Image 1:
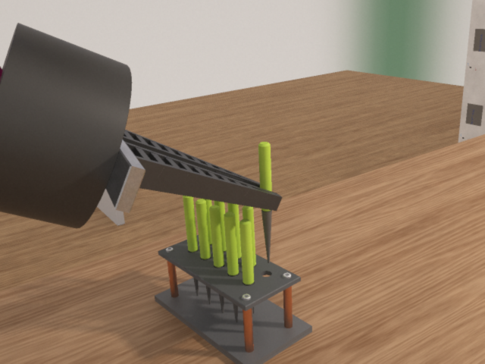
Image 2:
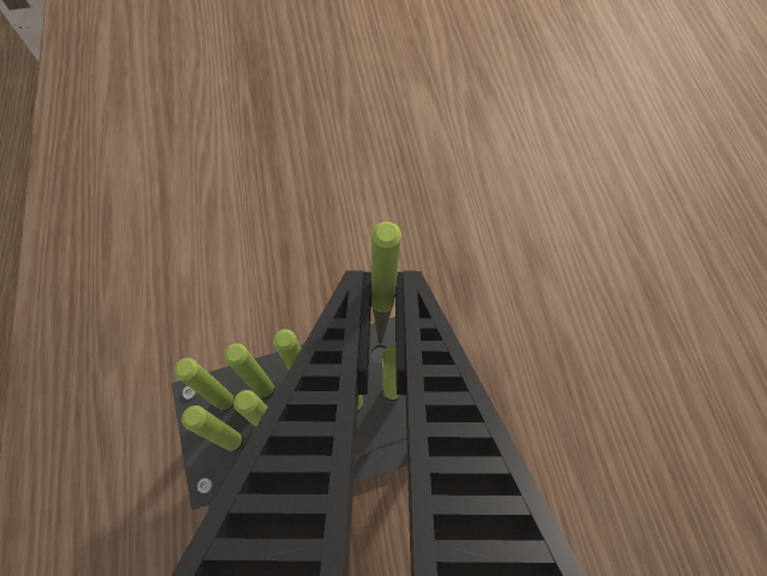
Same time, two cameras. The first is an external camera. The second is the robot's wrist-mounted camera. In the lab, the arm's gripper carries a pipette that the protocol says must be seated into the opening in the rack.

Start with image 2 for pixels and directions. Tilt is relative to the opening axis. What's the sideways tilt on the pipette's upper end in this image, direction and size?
Right, 2°
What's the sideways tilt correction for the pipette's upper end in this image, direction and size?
Left, 2°
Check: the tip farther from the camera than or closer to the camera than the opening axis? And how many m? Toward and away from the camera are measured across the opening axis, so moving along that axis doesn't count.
Farther, 0.002 m
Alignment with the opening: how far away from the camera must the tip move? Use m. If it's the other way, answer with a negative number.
-0.002
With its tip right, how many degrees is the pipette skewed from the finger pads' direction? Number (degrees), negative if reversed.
-2
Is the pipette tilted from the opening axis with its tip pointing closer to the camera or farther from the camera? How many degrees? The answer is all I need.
Farther, 1 degree
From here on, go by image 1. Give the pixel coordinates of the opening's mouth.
(266, 273)
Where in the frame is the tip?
(268, 262)
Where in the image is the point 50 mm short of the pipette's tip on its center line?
(265, 182)
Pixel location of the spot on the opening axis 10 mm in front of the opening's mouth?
(265, 258)
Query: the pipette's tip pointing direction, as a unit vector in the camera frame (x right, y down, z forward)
[0.05, 0.92, 0.39]
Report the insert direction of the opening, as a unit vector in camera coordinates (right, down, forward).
[0.05, 0.93, 0.36]
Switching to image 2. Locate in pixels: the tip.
(380, 342)
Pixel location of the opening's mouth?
(380, 354)
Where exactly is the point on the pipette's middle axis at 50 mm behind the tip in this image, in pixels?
(384, 278)
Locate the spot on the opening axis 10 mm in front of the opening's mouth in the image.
(380, 344)
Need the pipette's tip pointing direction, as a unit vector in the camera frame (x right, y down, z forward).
[-0.03, 0.40, 0.92]
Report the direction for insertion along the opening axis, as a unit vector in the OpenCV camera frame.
[0.00, 0.41, 0.91]
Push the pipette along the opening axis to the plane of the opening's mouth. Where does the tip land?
(380, 349)
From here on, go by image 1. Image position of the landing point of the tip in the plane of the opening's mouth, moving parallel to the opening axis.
(269, 273)
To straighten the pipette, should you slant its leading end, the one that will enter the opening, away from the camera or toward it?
toward
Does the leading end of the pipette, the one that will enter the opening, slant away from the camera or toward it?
away
